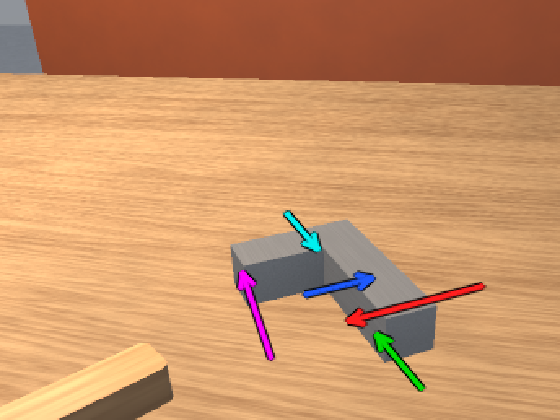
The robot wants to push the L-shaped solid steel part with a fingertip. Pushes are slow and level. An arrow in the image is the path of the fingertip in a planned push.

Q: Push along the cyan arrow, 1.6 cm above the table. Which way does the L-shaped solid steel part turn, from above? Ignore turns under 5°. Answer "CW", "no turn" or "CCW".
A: no turn
